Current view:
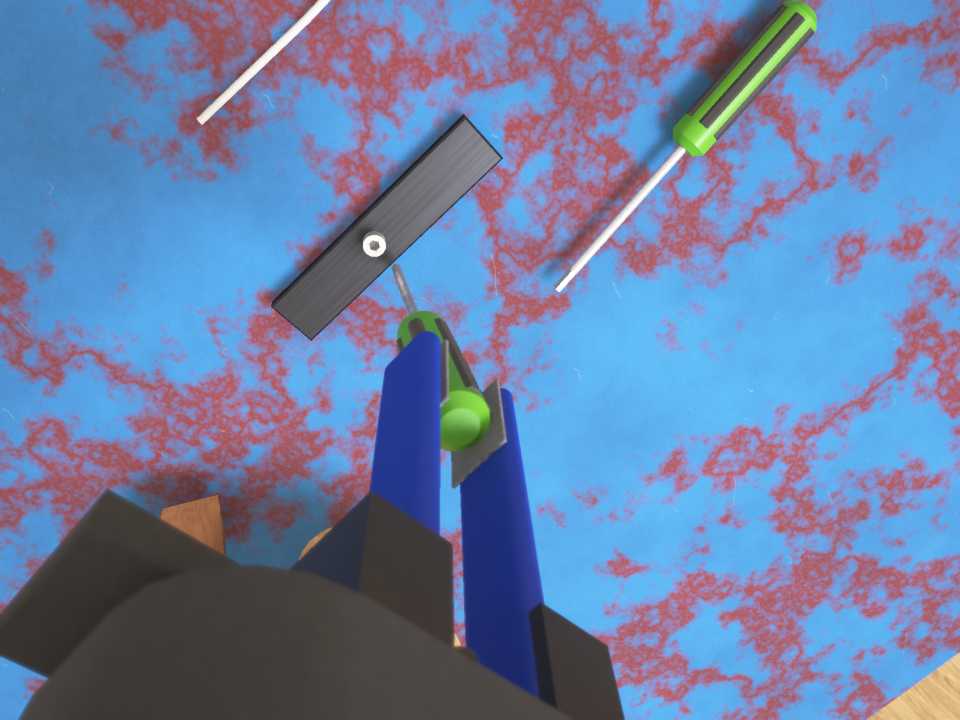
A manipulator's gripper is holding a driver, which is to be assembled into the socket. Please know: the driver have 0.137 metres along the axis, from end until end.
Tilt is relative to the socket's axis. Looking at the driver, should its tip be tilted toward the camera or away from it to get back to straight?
toward

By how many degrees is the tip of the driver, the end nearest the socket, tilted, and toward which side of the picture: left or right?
4° to the left

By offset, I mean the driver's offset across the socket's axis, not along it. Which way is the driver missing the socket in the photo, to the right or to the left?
It's missing it to the right.

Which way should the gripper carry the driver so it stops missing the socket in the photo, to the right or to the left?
It should carry it to the left.

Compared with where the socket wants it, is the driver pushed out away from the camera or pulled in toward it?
Pushed out

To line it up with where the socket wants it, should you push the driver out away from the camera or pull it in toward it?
Pull in

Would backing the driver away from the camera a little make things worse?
Yes
